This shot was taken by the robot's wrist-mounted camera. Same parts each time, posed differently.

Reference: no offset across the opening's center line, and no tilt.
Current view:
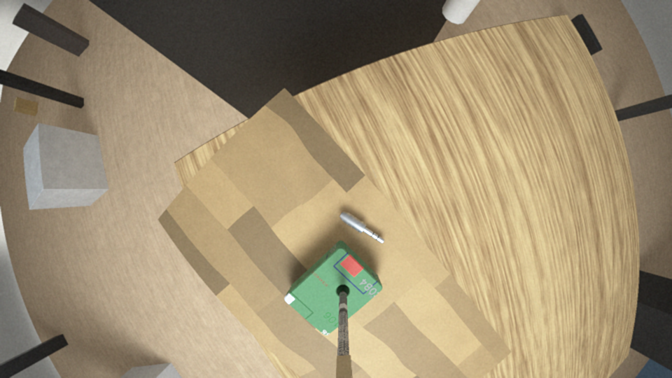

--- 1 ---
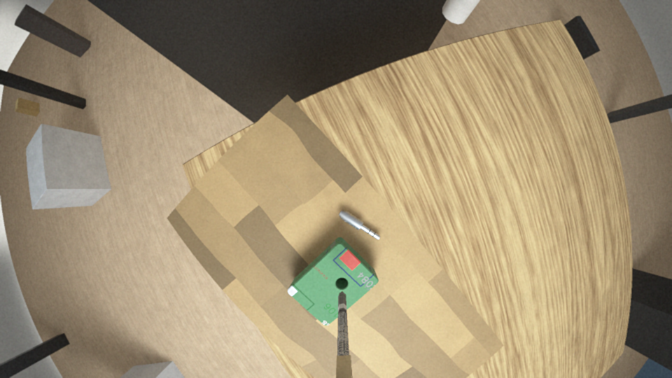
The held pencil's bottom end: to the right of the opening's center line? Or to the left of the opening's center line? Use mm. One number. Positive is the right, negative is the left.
0
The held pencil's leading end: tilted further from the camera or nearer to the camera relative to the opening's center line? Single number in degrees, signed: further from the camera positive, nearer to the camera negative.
+0.1
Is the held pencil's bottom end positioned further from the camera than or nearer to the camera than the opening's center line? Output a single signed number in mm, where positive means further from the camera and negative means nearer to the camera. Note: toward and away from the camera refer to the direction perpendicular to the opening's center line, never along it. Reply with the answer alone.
0
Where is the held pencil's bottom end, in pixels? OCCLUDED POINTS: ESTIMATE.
(342, 291)
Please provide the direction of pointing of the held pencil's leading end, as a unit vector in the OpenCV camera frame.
[0.01, 0.00, 1.00]

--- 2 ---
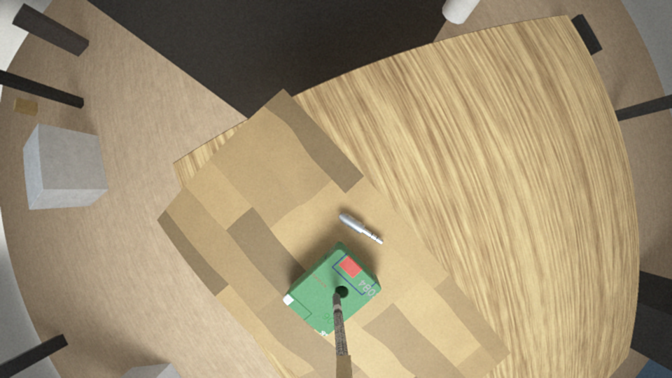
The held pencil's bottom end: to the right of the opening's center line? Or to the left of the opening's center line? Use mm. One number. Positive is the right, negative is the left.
-7
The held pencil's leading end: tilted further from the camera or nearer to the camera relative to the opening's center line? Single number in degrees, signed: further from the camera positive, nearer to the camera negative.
+0.7
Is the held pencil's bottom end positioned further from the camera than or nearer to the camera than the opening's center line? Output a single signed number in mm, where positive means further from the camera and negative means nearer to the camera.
+1
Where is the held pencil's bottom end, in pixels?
(335, 292)
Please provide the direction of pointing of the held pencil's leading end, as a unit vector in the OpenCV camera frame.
[-0.04, 0.01, 1.00]

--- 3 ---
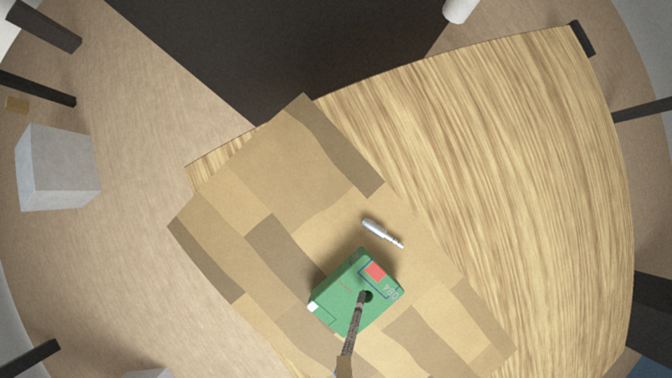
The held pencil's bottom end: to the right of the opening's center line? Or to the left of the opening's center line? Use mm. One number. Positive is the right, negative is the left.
-1
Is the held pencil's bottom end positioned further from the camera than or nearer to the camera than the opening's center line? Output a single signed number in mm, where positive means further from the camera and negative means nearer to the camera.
-11
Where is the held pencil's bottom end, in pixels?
(363, 289)
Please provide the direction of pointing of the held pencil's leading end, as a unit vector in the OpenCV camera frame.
[0.19, -0.02, 0.98]

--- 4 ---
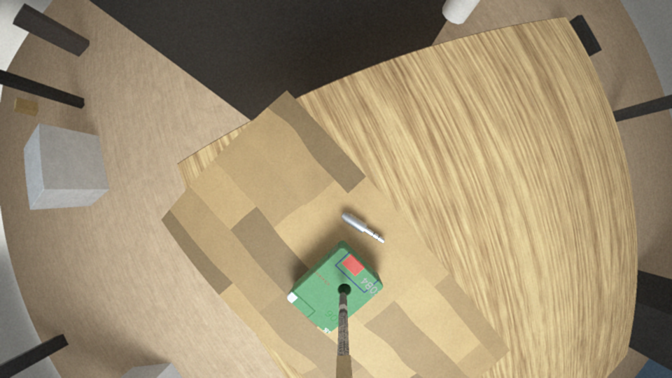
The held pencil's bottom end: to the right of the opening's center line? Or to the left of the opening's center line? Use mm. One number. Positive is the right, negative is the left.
-2
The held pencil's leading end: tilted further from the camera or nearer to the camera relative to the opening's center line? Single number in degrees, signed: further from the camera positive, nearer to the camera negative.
+0.5
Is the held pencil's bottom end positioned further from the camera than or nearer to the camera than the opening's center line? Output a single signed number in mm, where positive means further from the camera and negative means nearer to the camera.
0
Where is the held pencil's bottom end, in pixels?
(342, 292)
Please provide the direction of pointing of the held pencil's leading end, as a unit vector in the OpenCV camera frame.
[0.02, 0.01, 1.00]

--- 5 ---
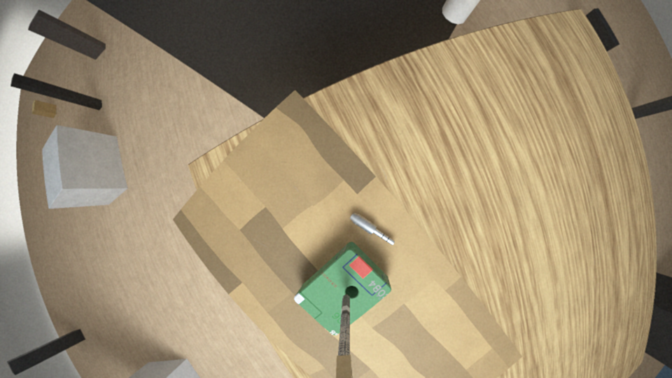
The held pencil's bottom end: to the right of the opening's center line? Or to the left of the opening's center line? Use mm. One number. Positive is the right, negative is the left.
-6
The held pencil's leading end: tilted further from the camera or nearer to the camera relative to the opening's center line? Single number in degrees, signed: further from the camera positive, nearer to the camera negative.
+2.2
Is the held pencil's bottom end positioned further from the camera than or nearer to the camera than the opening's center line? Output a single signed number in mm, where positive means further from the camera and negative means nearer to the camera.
+2
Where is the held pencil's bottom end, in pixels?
(346, 294)
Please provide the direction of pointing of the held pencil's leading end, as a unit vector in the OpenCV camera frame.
[0.05, 0.03, 1.00]
